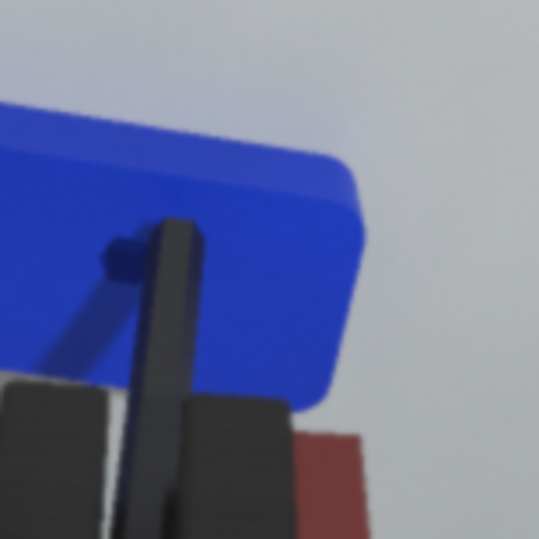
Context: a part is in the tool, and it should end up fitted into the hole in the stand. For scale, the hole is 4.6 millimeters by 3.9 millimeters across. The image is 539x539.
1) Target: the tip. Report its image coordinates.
(177, 235)
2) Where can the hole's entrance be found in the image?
(127, 261)
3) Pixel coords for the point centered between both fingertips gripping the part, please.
(140, 497)
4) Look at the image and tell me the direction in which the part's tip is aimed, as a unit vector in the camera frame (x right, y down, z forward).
[0.07, -0.54, 0.84]
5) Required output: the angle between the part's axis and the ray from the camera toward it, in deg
40°
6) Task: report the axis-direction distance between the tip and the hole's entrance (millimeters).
2.9 mm
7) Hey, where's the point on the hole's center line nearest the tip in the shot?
(125, 279)
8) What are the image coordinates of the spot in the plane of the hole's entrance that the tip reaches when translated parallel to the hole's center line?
(178, 217)
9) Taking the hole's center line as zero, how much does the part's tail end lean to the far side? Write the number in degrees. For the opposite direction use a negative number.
12
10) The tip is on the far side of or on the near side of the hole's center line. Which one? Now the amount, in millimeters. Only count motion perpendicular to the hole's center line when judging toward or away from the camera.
Near side, 4.0 mm
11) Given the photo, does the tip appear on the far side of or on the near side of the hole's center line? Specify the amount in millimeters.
Near side, 4.0 mm
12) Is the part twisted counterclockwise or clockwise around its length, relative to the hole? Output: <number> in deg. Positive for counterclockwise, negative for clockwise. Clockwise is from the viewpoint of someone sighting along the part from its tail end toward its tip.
6
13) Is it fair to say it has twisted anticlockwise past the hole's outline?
Yes
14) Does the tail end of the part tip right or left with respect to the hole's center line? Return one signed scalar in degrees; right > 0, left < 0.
-3
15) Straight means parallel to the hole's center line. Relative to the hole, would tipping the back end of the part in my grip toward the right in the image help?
Yes
